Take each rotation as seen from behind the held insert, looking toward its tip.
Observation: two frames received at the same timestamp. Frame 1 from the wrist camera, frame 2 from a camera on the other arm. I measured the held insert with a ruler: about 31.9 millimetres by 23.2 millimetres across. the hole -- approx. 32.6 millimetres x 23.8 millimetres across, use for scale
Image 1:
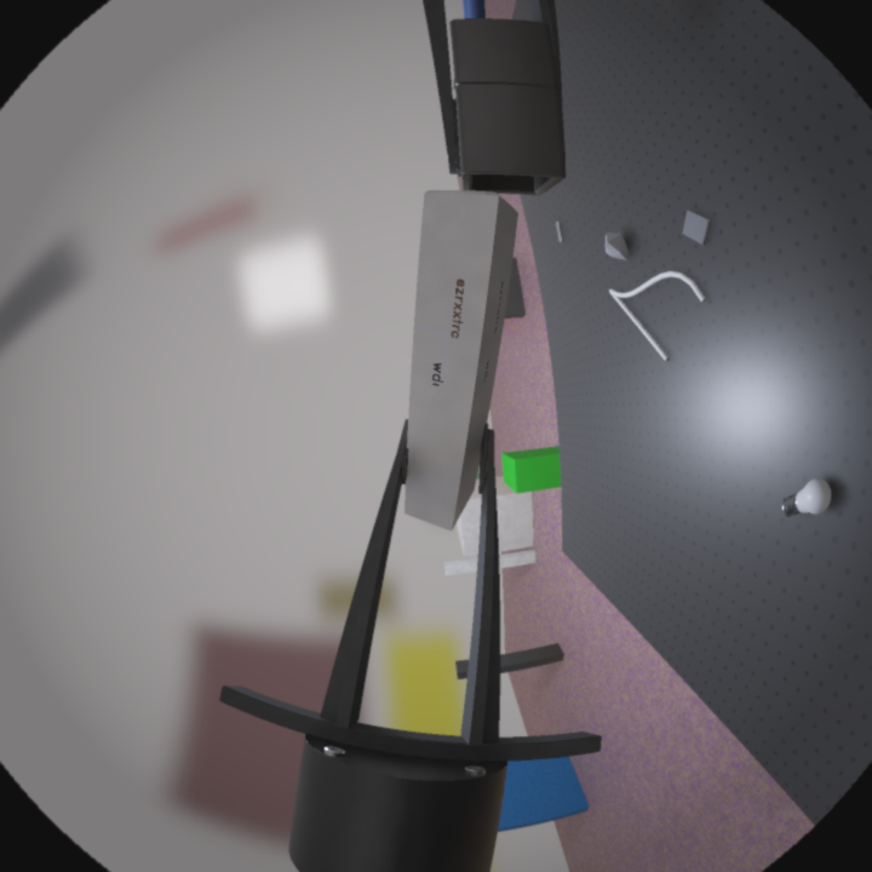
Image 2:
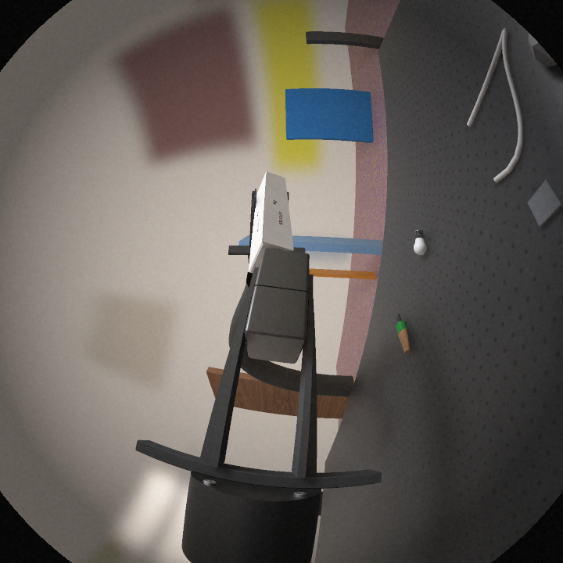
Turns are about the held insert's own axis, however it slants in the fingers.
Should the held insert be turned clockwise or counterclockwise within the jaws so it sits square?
clockwise
